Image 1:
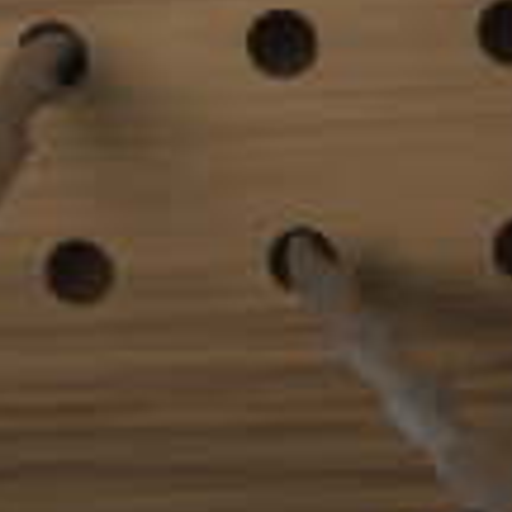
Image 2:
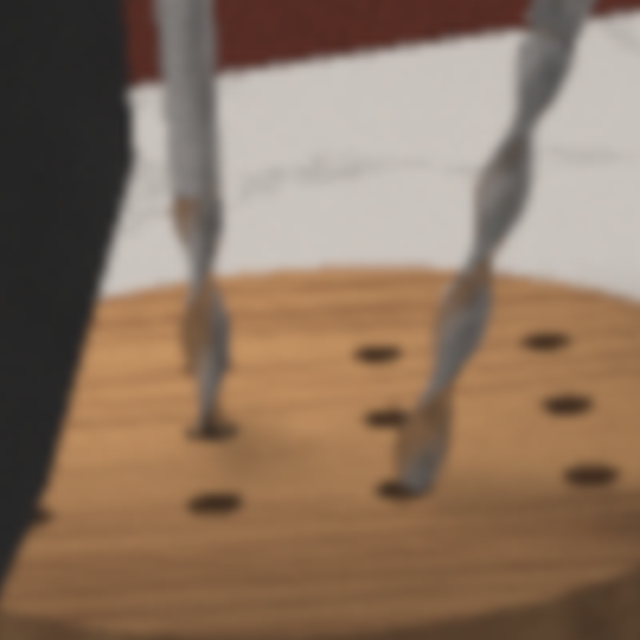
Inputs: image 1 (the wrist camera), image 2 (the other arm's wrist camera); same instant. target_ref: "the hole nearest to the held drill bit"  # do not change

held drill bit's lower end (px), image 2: (410, 481)
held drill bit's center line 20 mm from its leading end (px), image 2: (490, 230)
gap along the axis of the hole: 1 mm
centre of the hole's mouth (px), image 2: (403, 489)
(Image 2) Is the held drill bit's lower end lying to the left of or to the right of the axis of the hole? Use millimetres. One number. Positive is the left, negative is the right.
0
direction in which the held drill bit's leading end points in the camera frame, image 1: [-0.33, -0.28, 0.90]
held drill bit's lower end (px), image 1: (309, 260)
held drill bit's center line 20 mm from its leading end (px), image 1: (397, 365)
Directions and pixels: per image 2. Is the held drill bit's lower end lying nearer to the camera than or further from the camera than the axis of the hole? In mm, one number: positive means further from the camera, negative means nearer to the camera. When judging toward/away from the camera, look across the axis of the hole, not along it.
0
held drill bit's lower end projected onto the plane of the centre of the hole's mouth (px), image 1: (310, 257)
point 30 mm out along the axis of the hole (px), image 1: (246, 457)
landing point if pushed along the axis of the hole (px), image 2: (410, 487)
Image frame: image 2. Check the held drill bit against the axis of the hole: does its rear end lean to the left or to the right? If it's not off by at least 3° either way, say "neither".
right
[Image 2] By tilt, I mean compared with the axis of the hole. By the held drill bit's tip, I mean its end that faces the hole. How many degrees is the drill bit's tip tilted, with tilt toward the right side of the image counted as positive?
-19°
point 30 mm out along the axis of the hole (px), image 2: (385, 97)
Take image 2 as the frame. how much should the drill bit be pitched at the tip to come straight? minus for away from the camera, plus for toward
-2°
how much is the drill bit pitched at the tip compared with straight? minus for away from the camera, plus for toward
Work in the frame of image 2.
+2°
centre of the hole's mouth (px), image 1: (303, 261)
